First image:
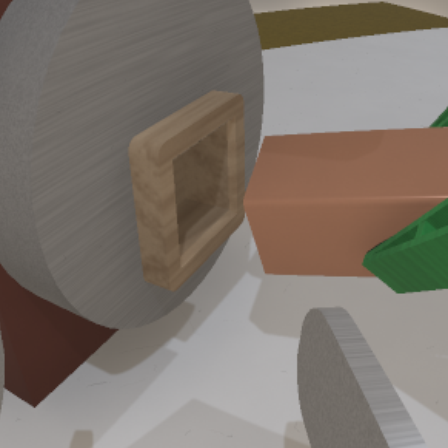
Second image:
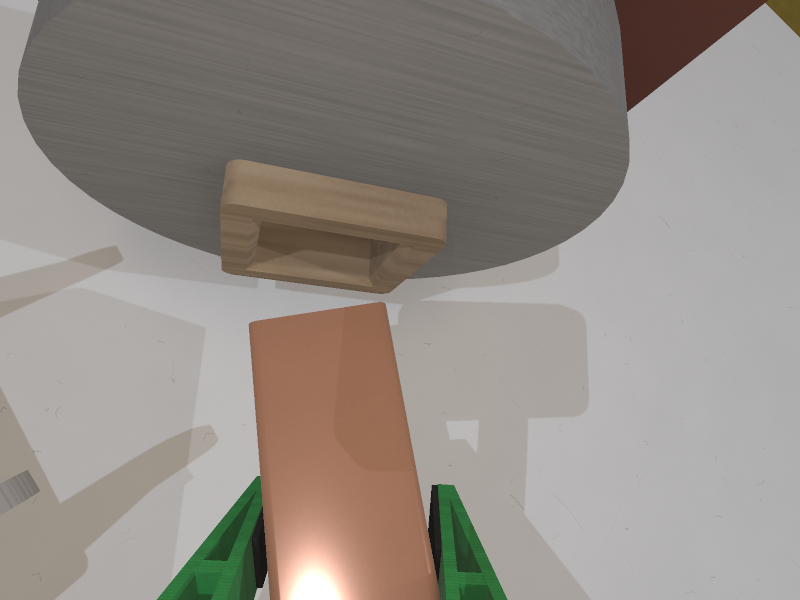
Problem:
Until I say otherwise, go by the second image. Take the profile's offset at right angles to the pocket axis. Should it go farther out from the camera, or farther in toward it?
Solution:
Farther in toward the camera, 2 mm.
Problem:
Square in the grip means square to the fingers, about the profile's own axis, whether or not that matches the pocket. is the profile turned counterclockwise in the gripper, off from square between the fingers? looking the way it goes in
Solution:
no
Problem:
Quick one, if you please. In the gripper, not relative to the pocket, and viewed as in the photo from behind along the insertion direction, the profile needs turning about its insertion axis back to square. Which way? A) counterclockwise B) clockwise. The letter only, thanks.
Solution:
A
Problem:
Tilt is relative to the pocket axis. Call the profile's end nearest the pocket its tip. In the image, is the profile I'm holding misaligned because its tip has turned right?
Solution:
No
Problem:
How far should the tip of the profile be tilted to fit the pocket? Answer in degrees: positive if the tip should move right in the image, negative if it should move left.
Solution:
+12°
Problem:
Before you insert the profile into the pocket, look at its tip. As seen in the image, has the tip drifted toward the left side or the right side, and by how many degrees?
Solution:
The left side, 12 degrees
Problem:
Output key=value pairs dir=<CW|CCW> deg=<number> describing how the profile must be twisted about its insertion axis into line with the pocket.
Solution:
dir=CW deg=15
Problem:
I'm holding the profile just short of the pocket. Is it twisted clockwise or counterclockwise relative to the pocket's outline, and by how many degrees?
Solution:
Counterclockwise, 15 degrees.
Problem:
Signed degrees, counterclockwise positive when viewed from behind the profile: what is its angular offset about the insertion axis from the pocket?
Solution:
+15
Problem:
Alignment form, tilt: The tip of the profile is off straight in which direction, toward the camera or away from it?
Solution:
The tip is off straight by 9° away from the camera.
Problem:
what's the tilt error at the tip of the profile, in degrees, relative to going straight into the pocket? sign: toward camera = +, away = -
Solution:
-9°
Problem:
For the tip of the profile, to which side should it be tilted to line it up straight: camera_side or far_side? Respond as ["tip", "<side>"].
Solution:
["tip", "camera_side"]
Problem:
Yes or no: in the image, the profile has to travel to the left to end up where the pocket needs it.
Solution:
Yes
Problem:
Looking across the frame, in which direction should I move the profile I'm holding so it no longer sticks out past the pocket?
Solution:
To the left.
